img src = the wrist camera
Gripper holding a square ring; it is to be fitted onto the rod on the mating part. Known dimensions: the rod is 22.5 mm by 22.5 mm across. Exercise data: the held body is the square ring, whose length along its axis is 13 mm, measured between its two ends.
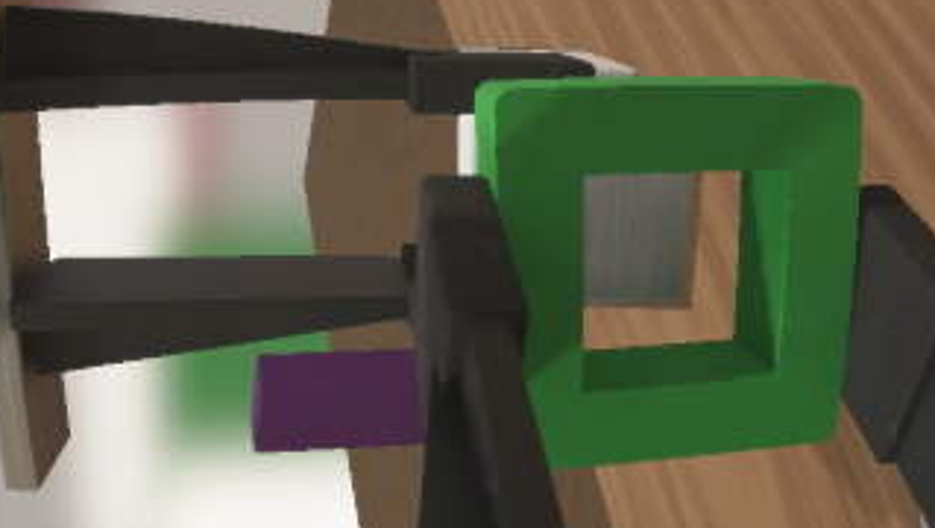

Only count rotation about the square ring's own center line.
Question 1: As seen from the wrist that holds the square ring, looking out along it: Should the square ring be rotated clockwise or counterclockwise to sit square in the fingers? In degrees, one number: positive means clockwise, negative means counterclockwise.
3
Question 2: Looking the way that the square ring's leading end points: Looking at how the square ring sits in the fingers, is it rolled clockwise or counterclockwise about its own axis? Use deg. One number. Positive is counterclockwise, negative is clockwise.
3
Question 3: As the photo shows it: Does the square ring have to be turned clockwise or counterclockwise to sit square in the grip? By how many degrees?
clockwise, 3°
